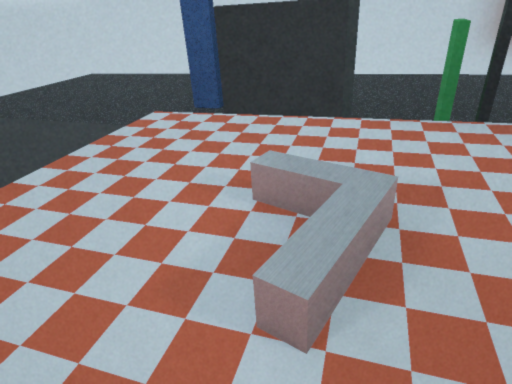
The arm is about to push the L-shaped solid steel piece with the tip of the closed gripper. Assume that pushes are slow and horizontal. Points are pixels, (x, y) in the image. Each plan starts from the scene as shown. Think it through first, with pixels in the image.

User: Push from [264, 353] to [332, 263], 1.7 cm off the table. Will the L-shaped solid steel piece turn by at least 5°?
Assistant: Center of mass: [322, 216]
Looking along the push, its line passes 2.1 cm right of the center of mass.
Pushing on the right turns it counterclockwise.
Answer: Yes

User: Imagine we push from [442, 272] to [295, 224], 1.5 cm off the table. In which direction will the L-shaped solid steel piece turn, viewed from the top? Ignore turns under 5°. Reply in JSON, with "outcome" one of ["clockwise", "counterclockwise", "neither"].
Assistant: Center of mass: [322, 216]
Looking along the push, its line passes 1.5 cm left of the center of mass.
Pushing on the left turns it clockwise.
Answer: {"outcome": "clockwise"}
